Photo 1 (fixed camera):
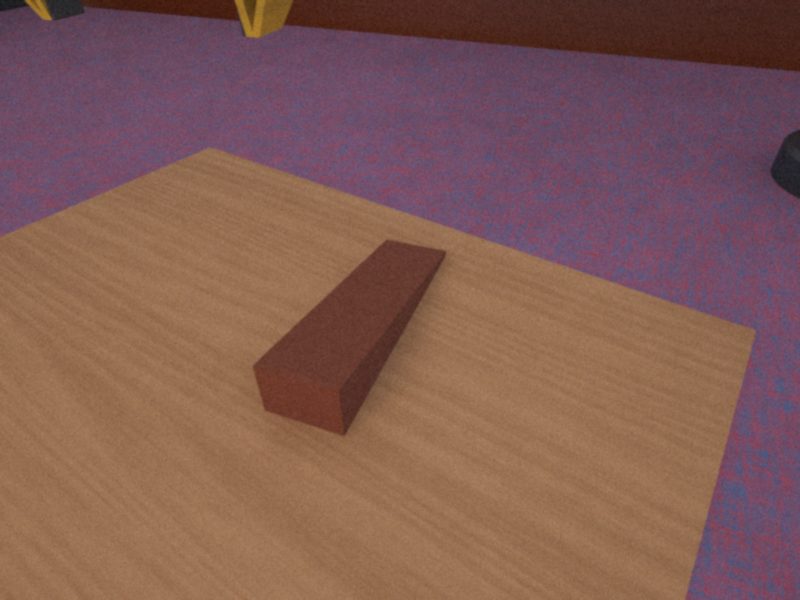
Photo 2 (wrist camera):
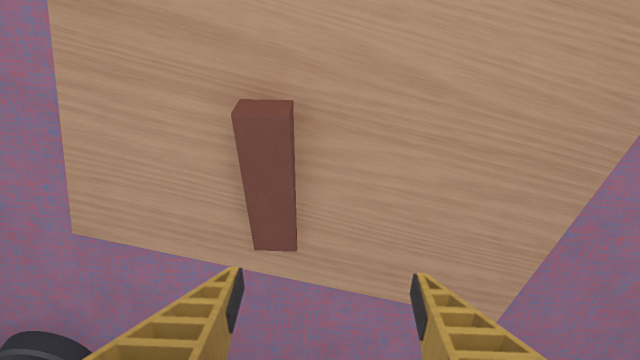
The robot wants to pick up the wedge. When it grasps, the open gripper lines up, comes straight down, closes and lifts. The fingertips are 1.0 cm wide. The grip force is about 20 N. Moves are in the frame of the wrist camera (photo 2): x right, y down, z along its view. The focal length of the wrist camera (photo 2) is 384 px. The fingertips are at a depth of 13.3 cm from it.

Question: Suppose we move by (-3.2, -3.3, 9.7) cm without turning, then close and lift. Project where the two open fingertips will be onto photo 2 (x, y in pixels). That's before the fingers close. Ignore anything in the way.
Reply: (221, 182) and (318, 184)

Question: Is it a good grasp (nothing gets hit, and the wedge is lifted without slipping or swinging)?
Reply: No.

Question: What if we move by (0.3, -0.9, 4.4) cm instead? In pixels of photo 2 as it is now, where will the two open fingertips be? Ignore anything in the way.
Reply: (269, 234) and (395, 238)

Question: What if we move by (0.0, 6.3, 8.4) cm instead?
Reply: (273, 351) and (375, 355)

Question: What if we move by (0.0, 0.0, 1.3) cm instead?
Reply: (250, 269) and (403, 274)

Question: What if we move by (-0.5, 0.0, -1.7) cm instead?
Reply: (214, 291) and (406, 298)
